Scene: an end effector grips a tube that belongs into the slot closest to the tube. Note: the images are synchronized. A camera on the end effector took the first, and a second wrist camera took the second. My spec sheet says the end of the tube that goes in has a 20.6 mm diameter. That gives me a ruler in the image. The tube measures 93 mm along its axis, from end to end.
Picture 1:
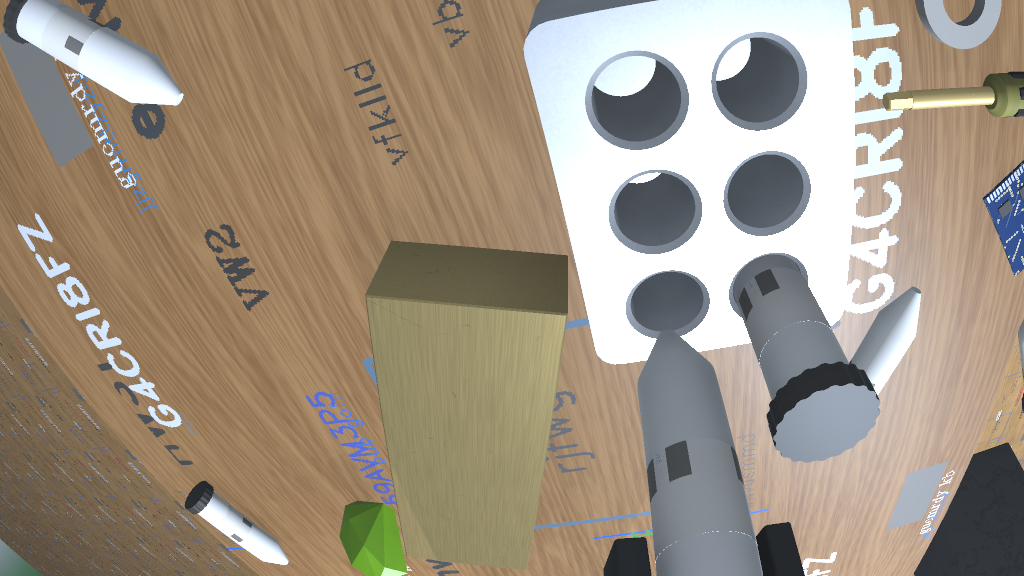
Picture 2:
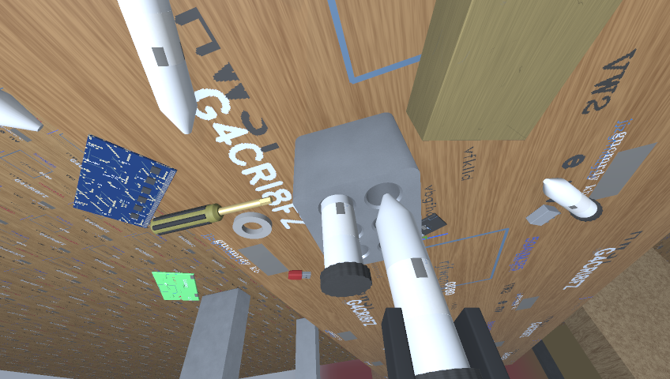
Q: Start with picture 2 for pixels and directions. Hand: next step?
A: Move the tube 2.0 mm to the left and 5.9 mm further from the camera. Then guide it straight in.

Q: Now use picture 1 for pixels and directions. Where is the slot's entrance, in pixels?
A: (668, 306)

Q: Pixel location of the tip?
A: (667, 336)

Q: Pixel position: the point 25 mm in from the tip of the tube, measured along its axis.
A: (680, 400)

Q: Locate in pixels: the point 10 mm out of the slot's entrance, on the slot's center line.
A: (673, 328)

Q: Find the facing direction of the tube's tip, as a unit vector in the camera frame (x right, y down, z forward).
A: [0.08, -0.58, 0.81]

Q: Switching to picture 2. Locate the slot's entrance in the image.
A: (383, 196)

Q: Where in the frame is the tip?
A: (387, 196)

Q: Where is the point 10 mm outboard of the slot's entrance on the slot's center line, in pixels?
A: (387, 208)

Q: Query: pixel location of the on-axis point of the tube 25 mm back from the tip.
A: (397, 231)

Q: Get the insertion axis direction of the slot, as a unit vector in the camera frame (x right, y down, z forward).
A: [-0.08, -0.71, 0.70]

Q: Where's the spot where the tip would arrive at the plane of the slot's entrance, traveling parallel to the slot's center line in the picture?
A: (384, 189)

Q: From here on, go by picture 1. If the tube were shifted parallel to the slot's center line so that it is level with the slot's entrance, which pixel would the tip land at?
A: (664, 323)

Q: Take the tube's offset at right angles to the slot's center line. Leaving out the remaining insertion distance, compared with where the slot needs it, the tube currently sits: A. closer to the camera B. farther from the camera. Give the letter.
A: B

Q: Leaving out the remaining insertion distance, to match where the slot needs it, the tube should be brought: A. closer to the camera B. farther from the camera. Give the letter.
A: A
